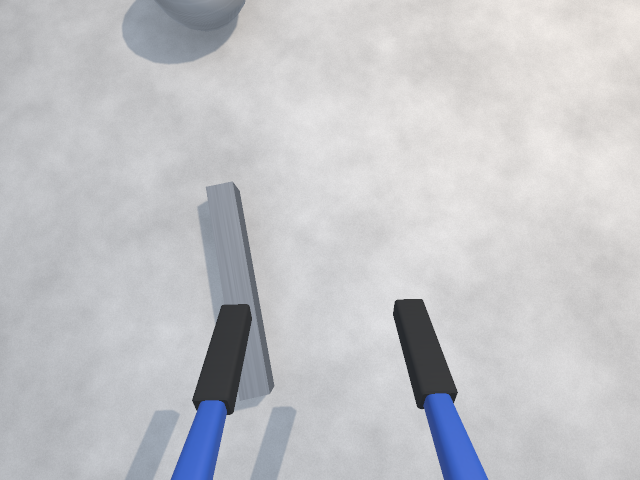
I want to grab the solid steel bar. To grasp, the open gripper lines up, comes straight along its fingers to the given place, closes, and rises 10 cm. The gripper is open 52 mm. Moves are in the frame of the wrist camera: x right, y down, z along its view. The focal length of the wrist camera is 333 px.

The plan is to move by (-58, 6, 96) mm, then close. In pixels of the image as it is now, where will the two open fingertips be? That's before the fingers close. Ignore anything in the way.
(193, 289) and (272, 287)

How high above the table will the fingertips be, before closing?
9 mm

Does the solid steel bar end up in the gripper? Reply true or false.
true

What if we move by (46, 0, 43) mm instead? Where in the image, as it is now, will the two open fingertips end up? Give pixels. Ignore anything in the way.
(362, 292) and (467, 289)
